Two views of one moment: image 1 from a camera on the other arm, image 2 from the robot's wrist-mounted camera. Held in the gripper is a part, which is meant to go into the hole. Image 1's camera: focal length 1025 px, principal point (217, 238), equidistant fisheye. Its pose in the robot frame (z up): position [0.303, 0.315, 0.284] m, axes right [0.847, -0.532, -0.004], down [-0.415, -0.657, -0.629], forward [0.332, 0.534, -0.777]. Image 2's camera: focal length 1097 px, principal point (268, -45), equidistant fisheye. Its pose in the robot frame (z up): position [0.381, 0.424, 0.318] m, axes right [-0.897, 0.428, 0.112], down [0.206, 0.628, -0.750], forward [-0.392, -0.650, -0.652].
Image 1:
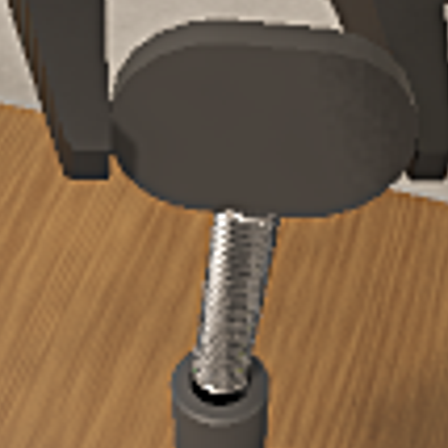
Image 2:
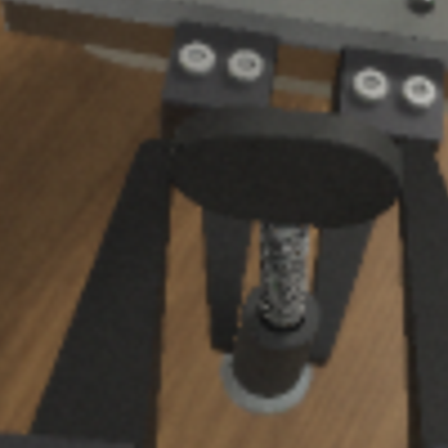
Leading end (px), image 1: (220, 372)
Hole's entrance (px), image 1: (220, 381)
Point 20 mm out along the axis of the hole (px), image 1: (219, 251)
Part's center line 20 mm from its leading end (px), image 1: (243, 239)
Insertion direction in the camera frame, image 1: [0.00, 0.70, 0.72]
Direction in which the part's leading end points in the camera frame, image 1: [-0.10, 0.69, 0.71]
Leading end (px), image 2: (282, 307)
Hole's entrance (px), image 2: (281, 313)
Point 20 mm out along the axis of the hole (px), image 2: (300, 242)
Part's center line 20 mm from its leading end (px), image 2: (284, 233)
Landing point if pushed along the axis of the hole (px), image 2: (281, 312)
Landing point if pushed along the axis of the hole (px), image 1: (220, 381)
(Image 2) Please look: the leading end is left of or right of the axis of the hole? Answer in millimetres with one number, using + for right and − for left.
0
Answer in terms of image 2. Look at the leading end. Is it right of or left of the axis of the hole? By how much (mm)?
0 mm
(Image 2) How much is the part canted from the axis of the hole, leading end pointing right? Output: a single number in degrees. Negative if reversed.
+6
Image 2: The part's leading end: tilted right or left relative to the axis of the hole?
Right
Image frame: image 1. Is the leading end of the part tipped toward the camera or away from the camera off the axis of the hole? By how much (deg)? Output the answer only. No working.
0°
